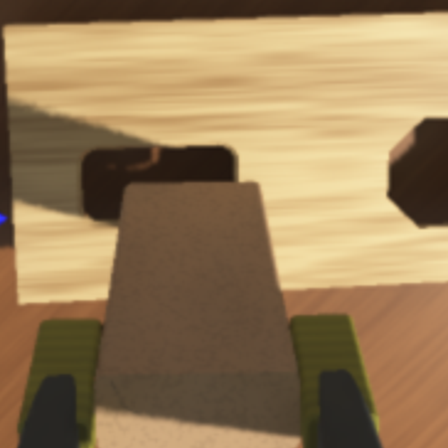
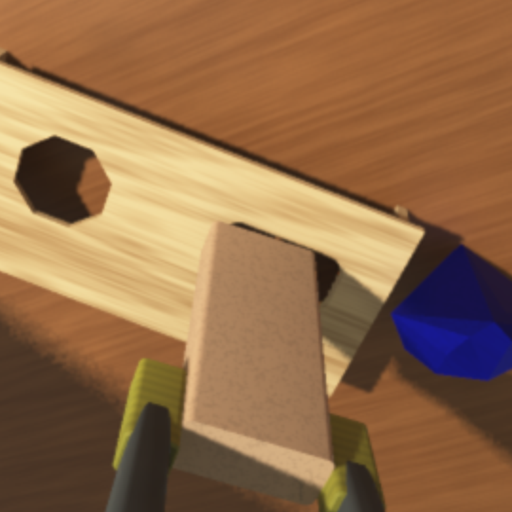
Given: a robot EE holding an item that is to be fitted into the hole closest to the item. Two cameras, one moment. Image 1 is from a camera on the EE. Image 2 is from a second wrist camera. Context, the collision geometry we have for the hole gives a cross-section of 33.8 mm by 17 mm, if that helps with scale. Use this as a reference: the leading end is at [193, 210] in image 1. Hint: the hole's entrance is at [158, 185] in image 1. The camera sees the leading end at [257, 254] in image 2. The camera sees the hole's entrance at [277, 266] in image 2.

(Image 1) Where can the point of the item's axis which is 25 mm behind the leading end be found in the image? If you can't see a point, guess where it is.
[194, 263]
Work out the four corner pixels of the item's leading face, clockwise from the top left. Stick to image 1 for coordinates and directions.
[123, 183], [261, 181], [261, 236], [126, 239]
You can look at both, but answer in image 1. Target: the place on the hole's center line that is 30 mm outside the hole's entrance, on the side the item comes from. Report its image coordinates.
[169, 245]
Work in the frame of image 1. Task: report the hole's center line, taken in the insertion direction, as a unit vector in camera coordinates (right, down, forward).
[-0.09, -0.23, 0.97]
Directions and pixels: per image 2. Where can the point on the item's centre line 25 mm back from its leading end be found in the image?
[255, 311]
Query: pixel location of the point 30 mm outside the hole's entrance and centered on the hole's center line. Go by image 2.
[267, 331]
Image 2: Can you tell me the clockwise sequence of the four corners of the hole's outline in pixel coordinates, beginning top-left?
[232, 220], [345, 265], [320, 310], [211, 268]
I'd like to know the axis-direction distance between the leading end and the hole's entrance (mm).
4.8 mm
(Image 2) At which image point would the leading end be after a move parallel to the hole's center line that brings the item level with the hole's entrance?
[259, 245]
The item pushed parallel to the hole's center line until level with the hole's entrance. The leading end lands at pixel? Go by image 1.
[190, 201]
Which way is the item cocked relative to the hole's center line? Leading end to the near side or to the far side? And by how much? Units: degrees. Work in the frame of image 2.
near side, 1 deg
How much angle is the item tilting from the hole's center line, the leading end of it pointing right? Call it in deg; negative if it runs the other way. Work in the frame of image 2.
-5
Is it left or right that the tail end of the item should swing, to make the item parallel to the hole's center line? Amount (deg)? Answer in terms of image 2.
left, 5 deg
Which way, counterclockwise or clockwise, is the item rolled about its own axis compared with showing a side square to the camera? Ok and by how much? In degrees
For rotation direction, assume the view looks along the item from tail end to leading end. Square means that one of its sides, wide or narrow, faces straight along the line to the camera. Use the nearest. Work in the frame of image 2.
clockwise, 19 deg
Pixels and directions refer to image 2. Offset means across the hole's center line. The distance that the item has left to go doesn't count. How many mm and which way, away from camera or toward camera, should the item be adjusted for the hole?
5.7 mm away from the camera.
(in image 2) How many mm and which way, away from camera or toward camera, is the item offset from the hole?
5.7 mm toward the camera.
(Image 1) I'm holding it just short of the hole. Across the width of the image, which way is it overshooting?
To the right.
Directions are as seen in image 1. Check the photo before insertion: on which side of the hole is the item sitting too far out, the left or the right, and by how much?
The right, 6.2 mm
